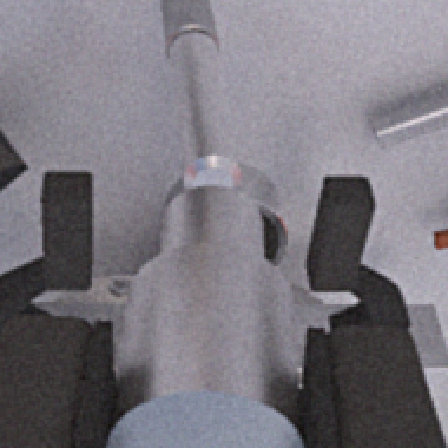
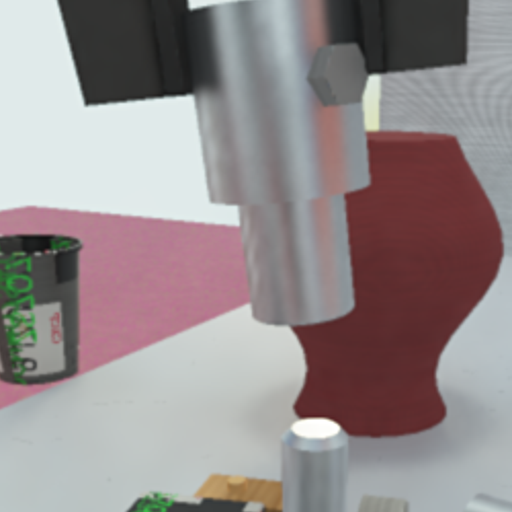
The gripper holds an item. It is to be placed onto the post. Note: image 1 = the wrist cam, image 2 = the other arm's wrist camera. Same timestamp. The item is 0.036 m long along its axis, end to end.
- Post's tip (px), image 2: [315, 428]
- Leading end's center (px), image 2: [303, 311]
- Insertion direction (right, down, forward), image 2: [-0.01, 0.93, 0.37]
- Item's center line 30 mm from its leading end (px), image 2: [274, 61]
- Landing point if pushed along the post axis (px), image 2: [303, 414]
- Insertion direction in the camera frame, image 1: [-0.09, -0.52, 0.85]
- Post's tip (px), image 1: [213, 184]
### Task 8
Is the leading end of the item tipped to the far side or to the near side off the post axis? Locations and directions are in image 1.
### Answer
Far side
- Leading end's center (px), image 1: [212, 223]
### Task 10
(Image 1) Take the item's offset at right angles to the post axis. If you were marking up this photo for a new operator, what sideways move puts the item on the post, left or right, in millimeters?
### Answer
Right, 0.9 mm
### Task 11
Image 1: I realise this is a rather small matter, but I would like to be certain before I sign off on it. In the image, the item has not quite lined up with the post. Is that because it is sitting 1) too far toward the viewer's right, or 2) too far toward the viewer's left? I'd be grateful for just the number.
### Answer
2
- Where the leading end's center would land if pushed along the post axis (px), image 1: [203, 158]
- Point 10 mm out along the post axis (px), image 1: [220, 229]
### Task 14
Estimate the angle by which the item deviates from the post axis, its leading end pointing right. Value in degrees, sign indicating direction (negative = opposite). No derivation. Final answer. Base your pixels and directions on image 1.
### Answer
6
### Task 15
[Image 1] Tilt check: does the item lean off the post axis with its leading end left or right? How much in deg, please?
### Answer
Right, 6°
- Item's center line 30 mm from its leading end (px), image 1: [206, 409]
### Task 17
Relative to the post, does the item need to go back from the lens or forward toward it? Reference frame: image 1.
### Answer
Back from the lens, 4.9 mm.
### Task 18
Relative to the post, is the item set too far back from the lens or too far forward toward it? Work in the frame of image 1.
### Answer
Too far forward toward the lens, 4.9 mm.
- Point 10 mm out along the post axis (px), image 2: [315, 354]
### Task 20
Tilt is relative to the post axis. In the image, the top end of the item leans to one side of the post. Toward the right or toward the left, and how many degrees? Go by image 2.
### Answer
Toward the left, 7°
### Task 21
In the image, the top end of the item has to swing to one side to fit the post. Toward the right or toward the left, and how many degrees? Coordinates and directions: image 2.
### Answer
Toward the right, 7°
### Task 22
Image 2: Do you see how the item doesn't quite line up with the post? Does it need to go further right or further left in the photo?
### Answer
It needs to go further right.
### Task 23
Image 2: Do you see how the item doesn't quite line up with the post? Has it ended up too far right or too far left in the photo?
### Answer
It's ended up too far left.
